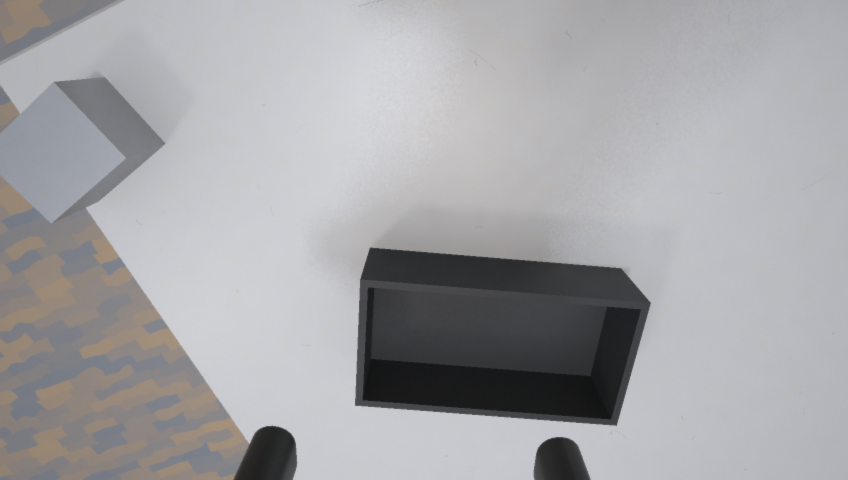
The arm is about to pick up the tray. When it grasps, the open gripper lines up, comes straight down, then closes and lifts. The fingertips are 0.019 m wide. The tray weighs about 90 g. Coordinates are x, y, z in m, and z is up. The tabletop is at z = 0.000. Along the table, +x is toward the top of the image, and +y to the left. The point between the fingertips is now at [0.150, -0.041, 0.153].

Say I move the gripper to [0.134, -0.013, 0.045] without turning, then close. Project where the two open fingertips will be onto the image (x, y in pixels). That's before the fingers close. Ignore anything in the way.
[299, 311] and [435, 316]

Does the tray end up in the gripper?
No
